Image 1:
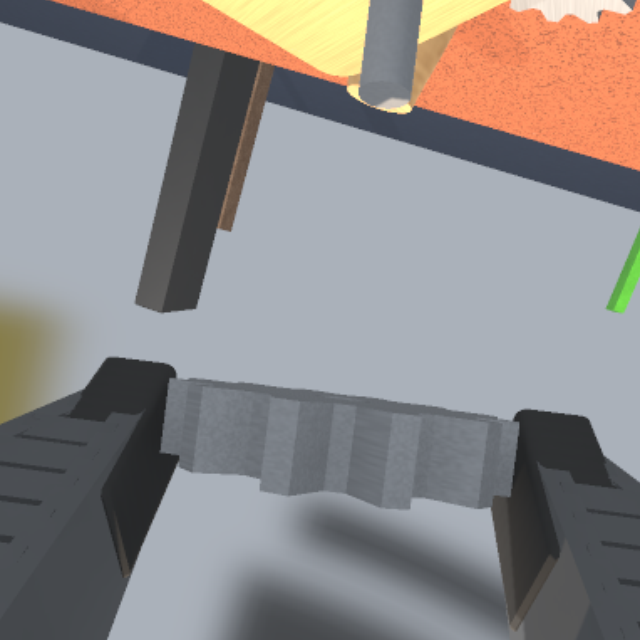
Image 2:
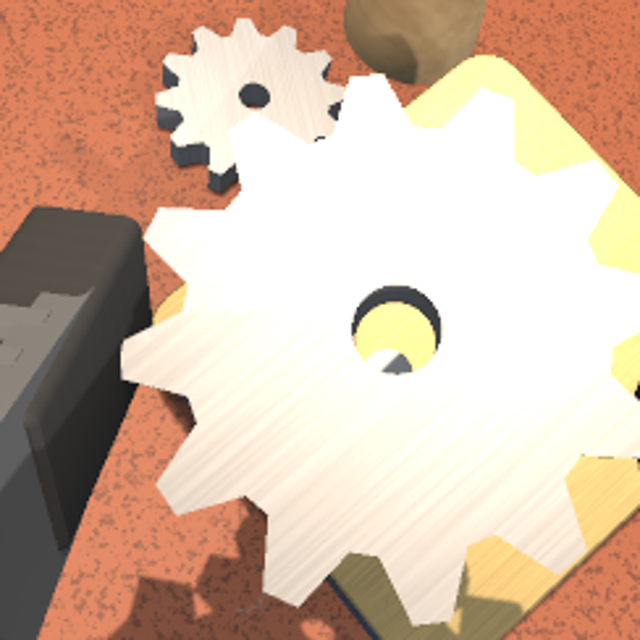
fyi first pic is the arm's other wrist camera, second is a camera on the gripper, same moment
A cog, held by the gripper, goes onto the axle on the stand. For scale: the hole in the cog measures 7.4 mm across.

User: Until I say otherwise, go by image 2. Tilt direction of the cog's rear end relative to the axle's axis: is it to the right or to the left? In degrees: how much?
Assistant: 0 deg
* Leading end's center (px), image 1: (343, 398)
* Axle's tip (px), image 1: (384, 95)
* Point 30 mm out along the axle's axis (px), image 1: (356, 316)
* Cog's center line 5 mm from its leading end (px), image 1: (338, 435)
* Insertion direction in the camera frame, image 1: [0.12, -0.99, 0.00]
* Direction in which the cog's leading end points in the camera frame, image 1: [0.12, -0.99, 0.00]
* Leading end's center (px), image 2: (395, 342)
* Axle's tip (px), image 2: (387, 375)
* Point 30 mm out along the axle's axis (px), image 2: (389, 350)
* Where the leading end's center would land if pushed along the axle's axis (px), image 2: (390, 379)
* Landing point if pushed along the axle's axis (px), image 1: (381, 93)
